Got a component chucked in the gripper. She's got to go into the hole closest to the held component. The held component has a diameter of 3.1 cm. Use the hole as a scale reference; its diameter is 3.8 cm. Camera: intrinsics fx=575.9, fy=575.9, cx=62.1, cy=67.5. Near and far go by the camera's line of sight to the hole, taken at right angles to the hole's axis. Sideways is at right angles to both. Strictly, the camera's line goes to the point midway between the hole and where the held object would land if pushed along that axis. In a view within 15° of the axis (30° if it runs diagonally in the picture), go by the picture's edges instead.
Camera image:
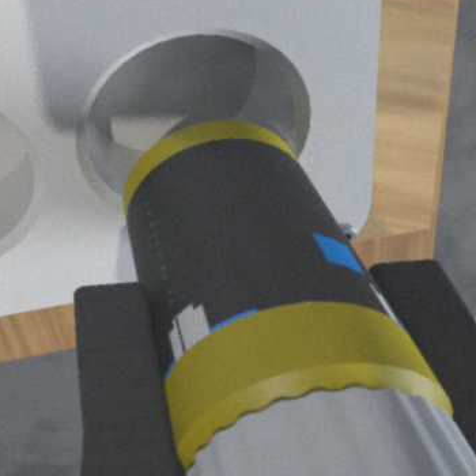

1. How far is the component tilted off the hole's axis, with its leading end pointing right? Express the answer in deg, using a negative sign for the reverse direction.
1
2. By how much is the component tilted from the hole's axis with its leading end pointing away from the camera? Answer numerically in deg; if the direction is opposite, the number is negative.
-2
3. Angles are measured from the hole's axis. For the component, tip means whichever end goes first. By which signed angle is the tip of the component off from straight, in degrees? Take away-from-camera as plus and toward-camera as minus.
-2°
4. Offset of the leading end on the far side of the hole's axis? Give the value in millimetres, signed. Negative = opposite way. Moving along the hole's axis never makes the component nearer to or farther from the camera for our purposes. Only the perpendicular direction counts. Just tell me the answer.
8
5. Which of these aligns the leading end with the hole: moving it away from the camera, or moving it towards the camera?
Towards
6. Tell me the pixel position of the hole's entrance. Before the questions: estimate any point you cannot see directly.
(193, 136)
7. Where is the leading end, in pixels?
(207, 185)
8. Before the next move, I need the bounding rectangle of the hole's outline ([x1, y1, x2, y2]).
[87, 39, 298, 217]
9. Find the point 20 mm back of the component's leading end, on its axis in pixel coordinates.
(243, 275)
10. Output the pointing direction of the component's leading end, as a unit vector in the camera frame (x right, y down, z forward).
[-0.05, -0.50, 0.87]
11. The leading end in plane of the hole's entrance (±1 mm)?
No
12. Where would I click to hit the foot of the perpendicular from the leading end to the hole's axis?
(198, 148)
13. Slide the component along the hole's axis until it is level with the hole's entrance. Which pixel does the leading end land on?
(201, 172)
